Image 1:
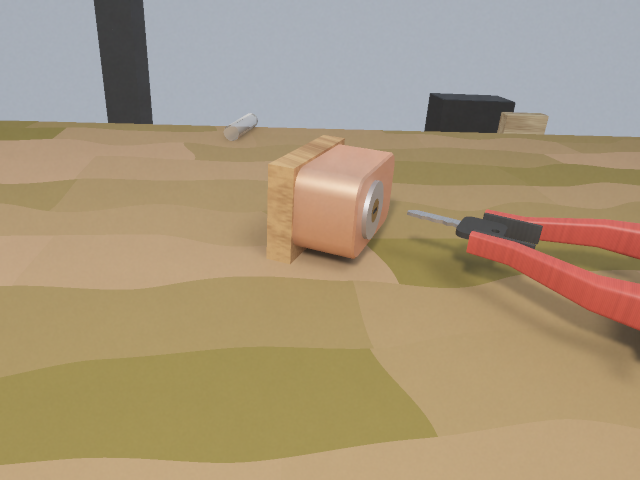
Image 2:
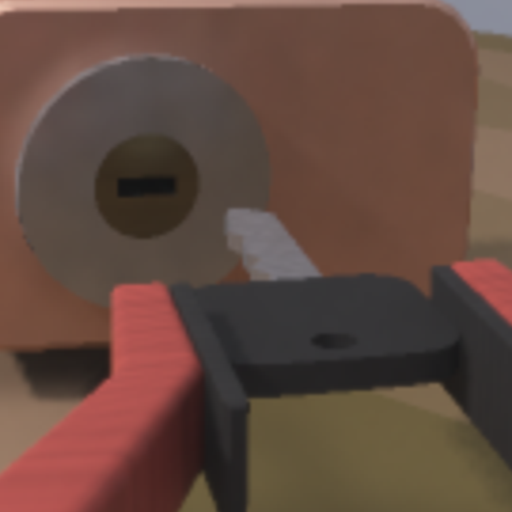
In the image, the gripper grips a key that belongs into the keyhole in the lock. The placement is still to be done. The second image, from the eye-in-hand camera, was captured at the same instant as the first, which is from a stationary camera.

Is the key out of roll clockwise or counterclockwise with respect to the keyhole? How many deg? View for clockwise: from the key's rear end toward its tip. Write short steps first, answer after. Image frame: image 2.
Across its tip, its midline runs from (227, 218) to (246, 216)
Matched to the keyhole, that would run from (227, 217) to (246, 217)
So it's rolled about 2° counterclockwise
So: Counterclockwise, 2°
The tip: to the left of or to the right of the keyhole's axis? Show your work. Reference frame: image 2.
Tip at (237, 217), keyhole at (147, 186)
Gap along the axis ≈ 16.2 mm
Pushed straight in, it lands at (196, 183)
Its miss has a component of 49.4 px right
Scale that way ≈ 8.01 px/mm
Offset = 49.4 / 8.01 = 6.2 mm
So: Right
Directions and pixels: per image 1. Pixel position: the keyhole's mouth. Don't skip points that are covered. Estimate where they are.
(375, 210)
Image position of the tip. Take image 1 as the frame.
(407, 212)
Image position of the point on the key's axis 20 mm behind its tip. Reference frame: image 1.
(445, 221)
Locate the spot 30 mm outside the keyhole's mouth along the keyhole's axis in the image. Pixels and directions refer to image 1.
(431, 221)
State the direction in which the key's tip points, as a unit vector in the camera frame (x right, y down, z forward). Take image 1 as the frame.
[-0.87, -0.26, 0.42]
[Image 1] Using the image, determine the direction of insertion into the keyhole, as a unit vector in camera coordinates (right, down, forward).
[-0.93, -0.21, 0.32]
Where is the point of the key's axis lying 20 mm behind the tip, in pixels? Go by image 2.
(273, 270)
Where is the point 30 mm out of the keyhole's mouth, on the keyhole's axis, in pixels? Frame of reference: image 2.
(220, 256)
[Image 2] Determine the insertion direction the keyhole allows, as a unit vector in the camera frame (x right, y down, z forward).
[-0.13, -0.11, 0.98]
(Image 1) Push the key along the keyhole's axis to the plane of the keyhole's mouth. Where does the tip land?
(378, 206)
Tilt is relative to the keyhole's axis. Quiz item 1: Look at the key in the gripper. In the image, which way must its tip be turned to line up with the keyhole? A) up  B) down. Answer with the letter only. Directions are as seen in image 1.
B
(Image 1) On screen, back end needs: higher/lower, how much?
Higher, 3°
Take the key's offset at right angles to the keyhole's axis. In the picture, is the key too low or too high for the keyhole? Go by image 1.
It's too high in the picture.
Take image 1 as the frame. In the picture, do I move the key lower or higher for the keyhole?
Move it lower in the picture.
